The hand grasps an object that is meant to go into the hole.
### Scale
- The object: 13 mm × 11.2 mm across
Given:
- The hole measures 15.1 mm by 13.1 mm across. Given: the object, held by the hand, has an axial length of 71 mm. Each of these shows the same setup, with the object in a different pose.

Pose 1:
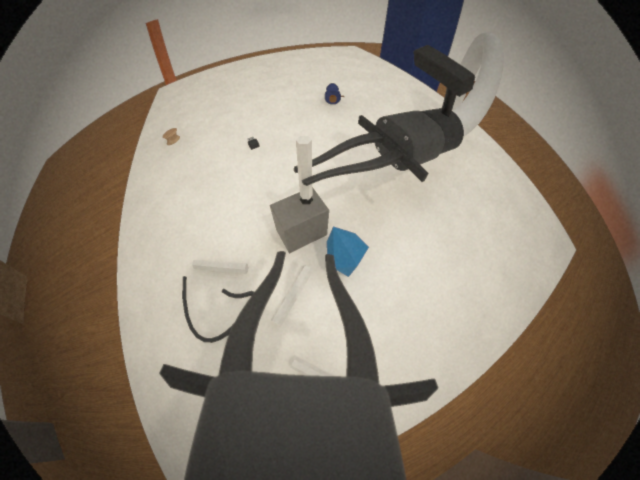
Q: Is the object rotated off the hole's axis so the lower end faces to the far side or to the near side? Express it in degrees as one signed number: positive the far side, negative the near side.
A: 0.0
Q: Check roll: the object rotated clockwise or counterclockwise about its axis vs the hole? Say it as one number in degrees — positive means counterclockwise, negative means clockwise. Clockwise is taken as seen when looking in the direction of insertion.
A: 0.0
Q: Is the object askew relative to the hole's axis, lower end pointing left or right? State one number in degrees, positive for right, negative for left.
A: 0.0
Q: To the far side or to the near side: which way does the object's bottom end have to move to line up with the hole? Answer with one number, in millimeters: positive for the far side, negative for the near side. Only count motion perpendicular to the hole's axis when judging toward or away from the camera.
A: 0.0
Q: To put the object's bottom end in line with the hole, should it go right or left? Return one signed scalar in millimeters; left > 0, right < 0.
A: 0.0

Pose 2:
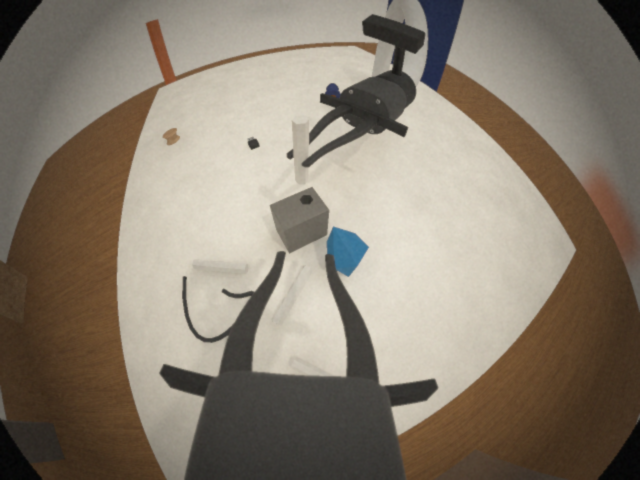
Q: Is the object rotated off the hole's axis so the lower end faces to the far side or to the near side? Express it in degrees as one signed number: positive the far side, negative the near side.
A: 2.3
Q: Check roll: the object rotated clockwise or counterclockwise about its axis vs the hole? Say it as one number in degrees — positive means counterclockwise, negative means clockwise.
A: 7.4
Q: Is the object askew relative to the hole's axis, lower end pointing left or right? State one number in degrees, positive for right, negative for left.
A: -1.3
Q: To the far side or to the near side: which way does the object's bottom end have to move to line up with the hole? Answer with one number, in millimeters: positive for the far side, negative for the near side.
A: -3.1
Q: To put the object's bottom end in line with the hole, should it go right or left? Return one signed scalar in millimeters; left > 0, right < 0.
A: -3.5

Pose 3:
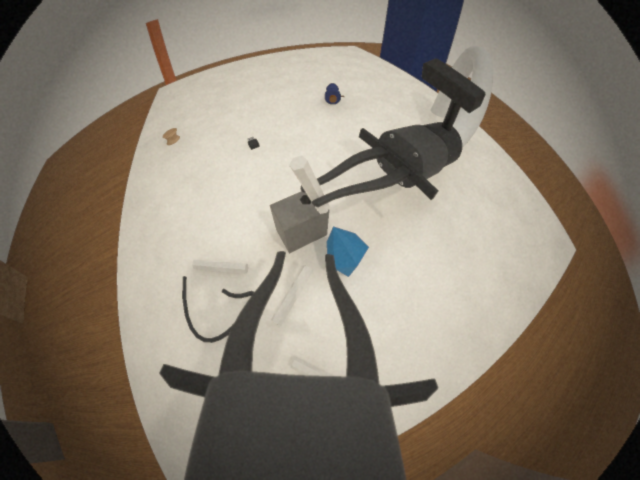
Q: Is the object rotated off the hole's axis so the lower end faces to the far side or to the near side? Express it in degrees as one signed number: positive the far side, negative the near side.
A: 9.6
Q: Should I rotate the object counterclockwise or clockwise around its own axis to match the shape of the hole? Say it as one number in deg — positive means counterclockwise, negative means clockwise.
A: -5.3
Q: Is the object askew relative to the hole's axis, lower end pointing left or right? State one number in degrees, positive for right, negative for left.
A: 15.5
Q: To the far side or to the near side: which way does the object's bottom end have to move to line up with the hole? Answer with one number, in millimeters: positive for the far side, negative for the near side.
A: 24.9
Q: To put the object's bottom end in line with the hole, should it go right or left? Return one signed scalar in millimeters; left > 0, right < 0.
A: 16.5

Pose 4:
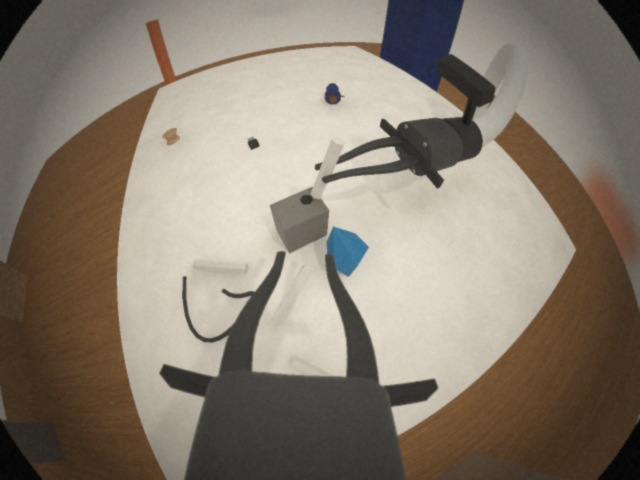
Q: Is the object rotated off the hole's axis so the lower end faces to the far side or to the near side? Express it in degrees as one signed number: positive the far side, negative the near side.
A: -4.0
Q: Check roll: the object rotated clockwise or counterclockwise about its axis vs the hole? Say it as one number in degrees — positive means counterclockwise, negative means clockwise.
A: 3.7
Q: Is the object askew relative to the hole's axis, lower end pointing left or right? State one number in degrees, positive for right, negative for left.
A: -15.4
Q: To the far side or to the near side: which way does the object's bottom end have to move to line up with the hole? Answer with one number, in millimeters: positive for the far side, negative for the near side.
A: -5.1
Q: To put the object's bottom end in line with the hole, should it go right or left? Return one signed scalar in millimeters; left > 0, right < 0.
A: 10.7

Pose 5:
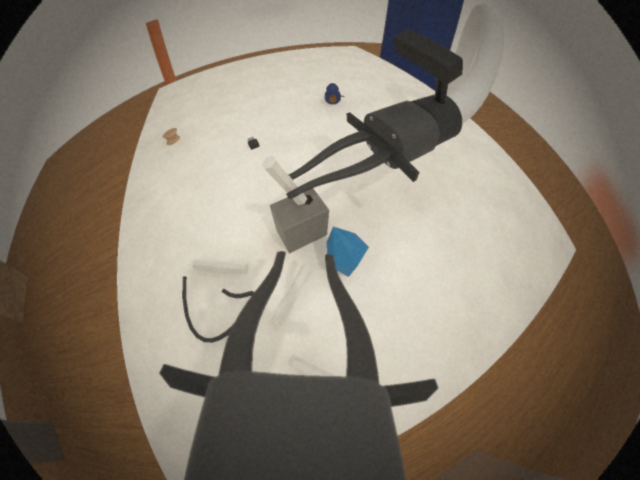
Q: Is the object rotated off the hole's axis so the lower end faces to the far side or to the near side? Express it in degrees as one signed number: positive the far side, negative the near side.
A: 10.3
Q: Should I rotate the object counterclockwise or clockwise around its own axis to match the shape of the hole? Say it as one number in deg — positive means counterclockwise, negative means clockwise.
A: -0.5
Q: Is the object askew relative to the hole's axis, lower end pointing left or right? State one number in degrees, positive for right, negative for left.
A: 19.2
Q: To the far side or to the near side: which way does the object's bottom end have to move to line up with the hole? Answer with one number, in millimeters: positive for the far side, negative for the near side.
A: 2.8
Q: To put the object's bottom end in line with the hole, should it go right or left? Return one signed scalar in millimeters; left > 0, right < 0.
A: -5.5

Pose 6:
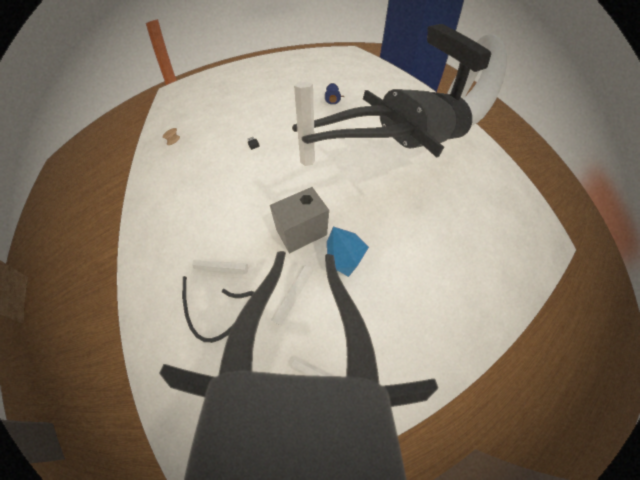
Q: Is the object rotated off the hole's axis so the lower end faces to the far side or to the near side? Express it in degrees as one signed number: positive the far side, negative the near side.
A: -2.4
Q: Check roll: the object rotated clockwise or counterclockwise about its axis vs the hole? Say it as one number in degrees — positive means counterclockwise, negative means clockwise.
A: 14.4
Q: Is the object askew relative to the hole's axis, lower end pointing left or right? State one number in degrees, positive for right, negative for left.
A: 1.1
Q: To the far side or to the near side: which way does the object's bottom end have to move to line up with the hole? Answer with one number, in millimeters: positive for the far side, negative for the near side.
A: 2.3
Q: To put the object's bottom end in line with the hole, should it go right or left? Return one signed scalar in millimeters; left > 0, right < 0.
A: 2.6

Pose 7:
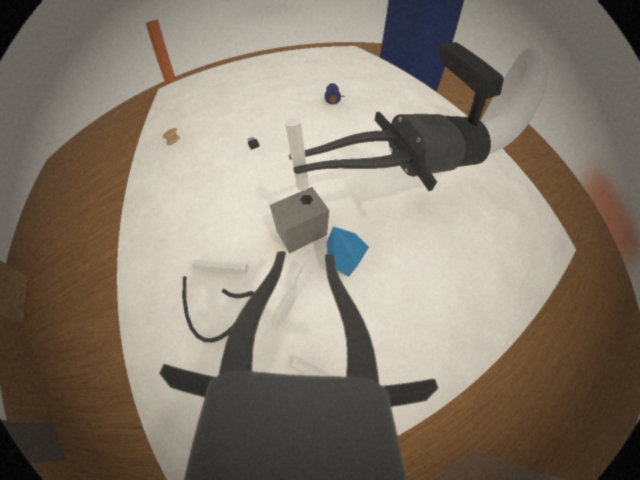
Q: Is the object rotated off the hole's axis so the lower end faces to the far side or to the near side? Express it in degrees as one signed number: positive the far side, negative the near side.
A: -3.7
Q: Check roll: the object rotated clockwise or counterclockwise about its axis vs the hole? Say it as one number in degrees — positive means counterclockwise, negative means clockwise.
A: -10.8
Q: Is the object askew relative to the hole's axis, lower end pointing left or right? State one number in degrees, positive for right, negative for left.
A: 3.9
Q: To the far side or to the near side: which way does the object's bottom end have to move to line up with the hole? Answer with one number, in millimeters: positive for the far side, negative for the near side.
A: 2.1
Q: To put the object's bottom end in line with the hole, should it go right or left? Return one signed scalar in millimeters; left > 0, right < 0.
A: -2.9

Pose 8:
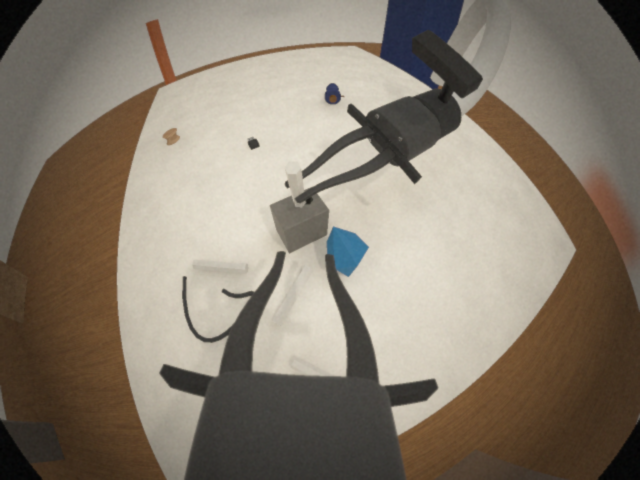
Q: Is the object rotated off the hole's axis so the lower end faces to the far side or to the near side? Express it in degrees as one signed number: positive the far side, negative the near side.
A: 15.5
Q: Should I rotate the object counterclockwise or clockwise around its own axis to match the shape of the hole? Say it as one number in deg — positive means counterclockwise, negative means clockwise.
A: 3.8
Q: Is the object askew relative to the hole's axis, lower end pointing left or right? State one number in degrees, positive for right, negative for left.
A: 2.1
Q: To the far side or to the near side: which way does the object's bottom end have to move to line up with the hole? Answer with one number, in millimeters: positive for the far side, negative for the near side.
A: 4.1
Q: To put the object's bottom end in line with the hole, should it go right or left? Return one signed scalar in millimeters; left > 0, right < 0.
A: -7.3
